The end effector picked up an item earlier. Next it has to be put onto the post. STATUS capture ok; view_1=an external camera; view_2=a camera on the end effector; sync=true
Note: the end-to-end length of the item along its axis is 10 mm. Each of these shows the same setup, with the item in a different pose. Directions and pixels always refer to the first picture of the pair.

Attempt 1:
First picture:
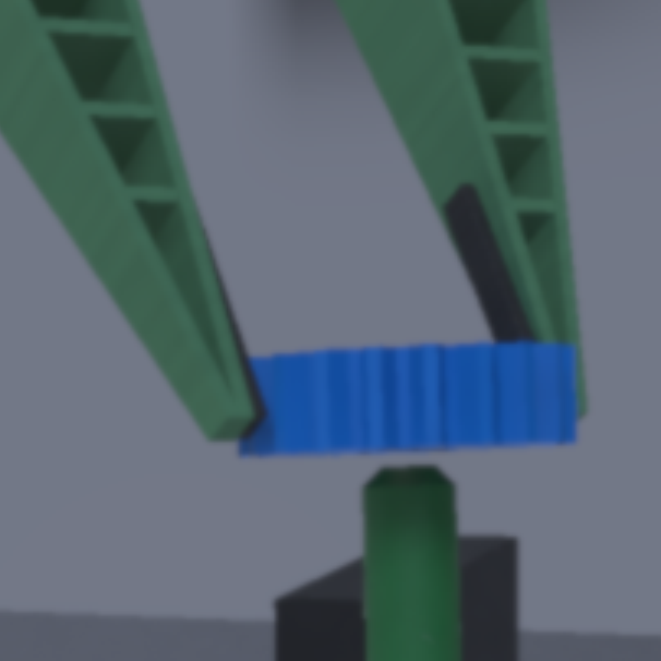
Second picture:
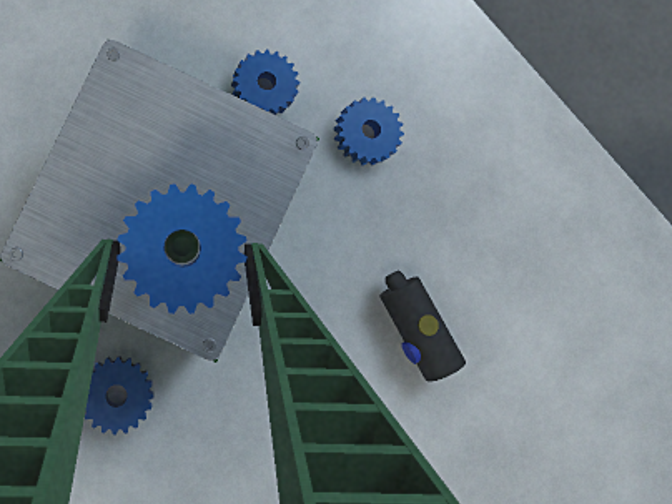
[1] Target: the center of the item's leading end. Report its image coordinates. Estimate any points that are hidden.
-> x=407, y=450
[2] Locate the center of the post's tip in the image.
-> x=408, y=465

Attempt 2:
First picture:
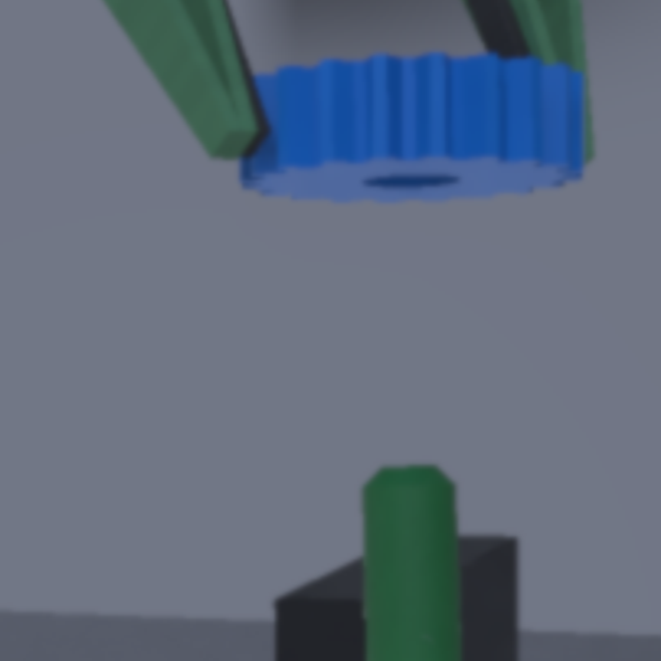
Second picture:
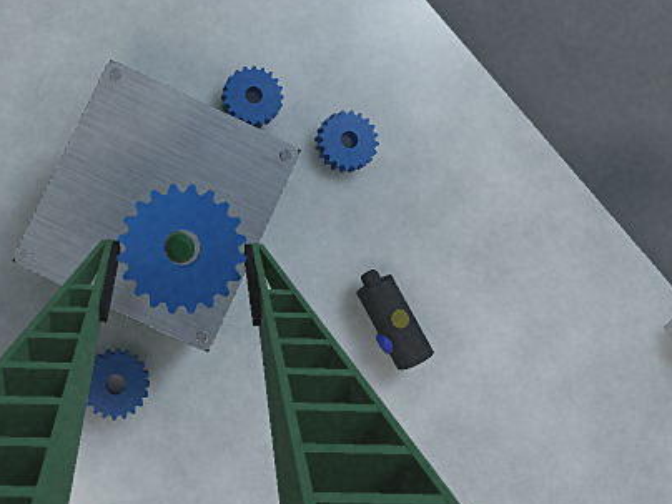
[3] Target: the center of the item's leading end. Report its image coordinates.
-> x=411, y=181
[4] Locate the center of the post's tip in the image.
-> x=408, y=465

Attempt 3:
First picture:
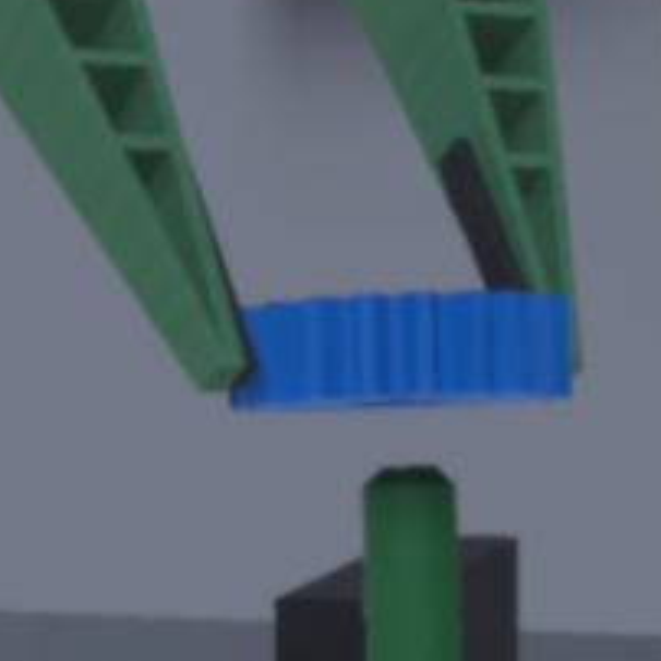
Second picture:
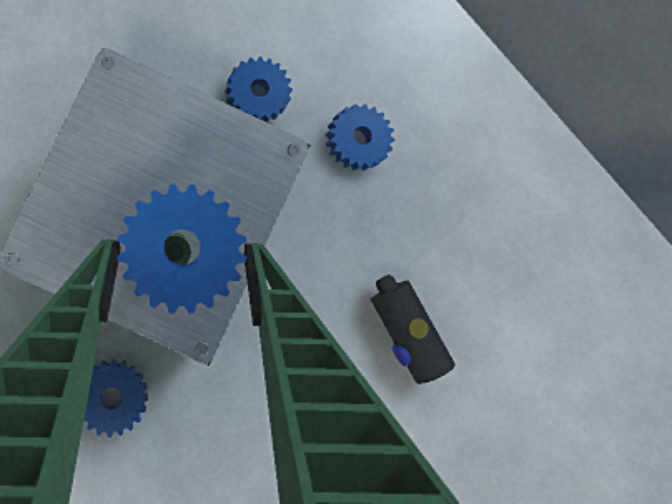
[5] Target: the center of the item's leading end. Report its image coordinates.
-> x=399, y=403
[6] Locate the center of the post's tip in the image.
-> x=408, y=465
